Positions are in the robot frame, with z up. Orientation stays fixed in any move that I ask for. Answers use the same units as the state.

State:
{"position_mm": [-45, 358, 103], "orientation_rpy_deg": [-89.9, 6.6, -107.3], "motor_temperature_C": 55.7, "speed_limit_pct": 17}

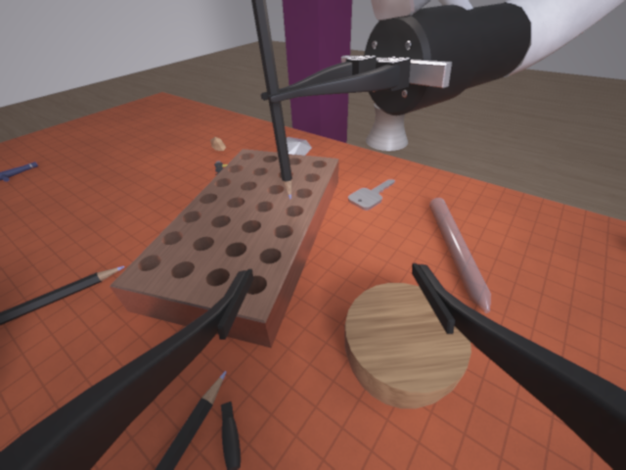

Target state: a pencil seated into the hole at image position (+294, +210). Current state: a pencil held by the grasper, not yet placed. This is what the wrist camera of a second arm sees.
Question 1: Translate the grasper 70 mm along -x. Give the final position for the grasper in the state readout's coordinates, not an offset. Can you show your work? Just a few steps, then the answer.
Now at [-45, 358, 103]
Move by [-70, 0, 0]
x: -45 - 70 = -115
y: 358 + 0 = 358
z: 103 + 0 = 103
So: [-115, 358, 103]
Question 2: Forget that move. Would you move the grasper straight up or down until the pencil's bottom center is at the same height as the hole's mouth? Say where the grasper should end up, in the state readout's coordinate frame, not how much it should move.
[-45, 358, 100]
